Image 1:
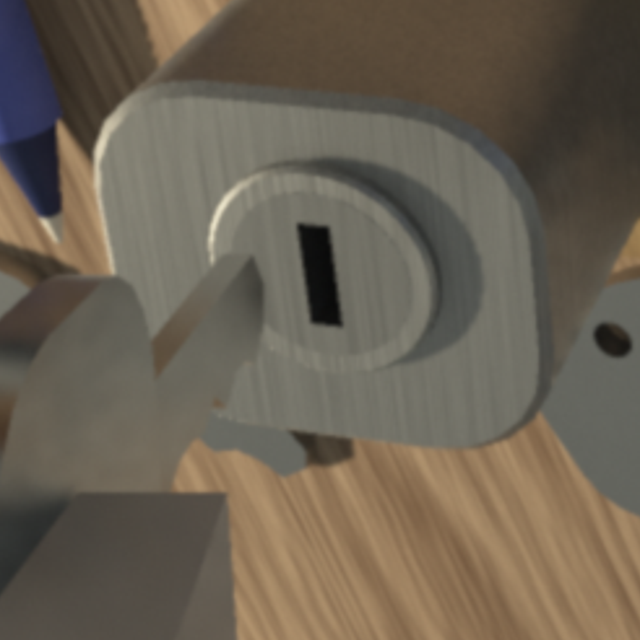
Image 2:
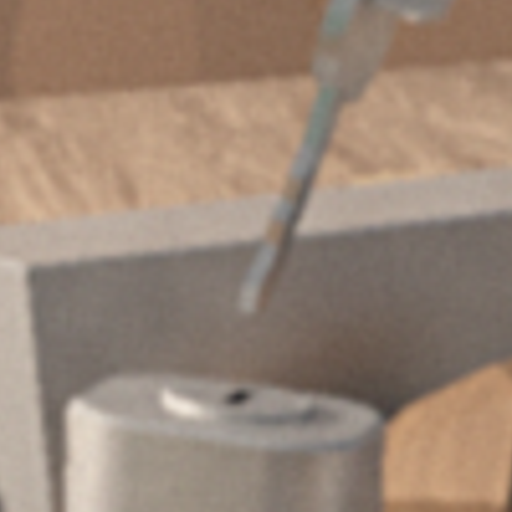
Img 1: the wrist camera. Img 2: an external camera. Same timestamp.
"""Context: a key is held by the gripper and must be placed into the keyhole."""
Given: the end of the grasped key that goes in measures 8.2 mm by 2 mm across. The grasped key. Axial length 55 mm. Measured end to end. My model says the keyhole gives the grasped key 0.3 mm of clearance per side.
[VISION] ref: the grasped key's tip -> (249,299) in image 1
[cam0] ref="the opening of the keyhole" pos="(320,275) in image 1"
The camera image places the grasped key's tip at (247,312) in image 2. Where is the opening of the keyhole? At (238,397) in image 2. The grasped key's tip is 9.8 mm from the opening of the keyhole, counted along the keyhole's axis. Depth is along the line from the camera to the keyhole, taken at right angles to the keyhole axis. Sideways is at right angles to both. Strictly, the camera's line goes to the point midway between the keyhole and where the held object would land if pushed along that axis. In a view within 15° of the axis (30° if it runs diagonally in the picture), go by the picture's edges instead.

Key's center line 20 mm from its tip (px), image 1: (176,401)
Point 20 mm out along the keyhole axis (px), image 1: (195,442)
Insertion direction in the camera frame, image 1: [0.25, -0.44, 0.86]
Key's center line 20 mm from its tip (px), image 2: (305,164)
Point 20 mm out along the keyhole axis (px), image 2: (245,237)
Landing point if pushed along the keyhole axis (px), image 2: (244,390)
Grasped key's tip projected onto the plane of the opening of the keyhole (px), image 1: (308,225)

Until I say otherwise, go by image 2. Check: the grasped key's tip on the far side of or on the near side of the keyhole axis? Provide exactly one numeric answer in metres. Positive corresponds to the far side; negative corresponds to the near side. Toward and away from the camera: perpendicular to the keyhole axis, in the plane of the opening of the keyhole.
0.0043

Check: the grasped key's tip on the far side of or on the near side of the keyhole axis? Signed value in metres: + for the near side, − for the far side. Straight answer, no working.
-0.0043

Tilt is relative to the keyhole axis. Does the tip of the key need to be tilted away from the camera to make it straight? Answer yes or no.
yes

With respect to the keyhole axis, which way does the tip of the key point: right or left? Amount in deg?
18° left

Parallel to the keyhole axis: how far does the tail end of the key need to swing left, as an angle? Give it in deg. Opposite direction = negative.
18
